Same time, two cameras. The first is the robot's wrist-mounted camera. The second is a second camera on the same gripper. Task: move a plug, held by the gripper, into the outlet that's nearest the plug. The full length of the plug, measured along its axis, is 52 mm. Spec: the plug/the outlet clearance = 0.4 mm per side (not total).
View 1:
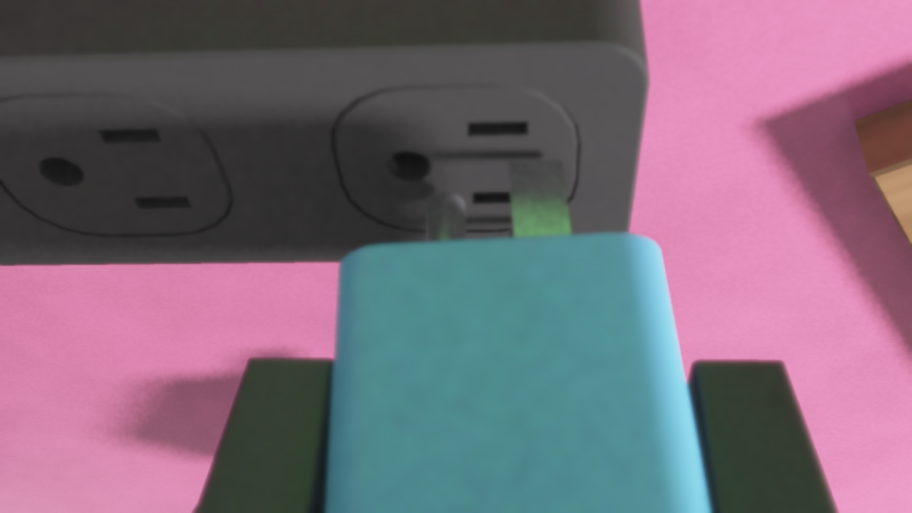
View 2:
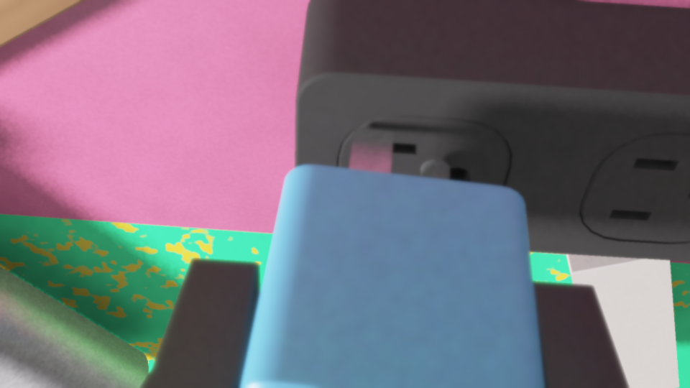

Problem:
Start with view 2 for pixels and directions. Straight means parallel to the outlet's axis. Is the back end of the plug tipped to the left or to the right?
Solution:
left
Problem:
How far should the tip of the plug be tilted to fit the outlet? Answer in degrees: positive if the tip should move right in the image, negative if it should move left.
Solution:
-3°
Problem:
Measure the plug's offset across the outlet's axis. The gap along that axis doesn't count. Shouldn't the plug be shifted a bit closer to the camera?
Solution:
No
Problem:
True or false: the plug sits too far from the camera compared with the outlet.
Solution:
False
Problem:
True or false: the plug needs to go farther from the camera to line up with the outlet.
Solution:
True
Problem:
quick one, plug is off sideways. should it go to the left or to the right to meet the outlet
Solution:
to the right
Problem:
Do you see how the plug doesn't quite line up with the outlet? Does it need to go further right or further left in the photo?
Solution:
It needs to go further right.
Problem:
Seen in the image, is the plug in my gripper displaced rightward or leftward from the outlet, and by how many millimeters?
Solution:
Leftward, 3.5 mm
